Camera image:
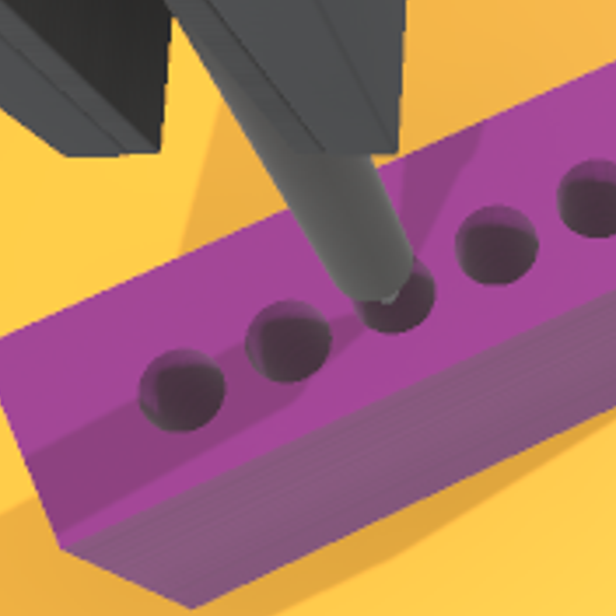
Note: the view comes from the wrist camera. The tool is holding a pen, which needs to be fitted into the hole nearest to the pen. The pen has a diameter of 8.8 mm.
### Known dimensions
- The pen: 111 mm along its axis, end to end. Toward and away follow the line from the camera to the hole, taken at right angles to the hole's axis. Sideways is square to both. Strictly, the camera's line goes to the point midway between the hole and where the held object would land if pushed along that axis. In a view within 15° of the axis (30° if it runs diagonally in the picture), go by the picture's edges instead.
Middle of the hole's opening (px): [393, 292]
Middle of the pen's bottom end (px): [390, 300]
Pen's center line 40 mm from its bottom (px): [333, 188]
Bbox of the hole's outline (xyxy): [350, 252, 436, 333]
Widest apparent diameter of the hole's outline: 86 px
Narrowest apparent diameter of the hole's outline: 81 px
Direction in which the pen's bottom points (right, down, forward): [-0.05, 0.30, 0.95]
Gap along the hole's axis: 1.7 mm
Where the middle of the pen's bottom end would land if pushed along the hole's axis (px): [392, 303]
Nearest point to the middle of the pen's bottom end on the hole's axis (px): [391, 289]
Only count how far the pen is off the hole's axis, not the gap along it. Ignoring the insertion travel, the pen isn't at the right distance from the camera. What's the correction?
Move it farther from the camera.
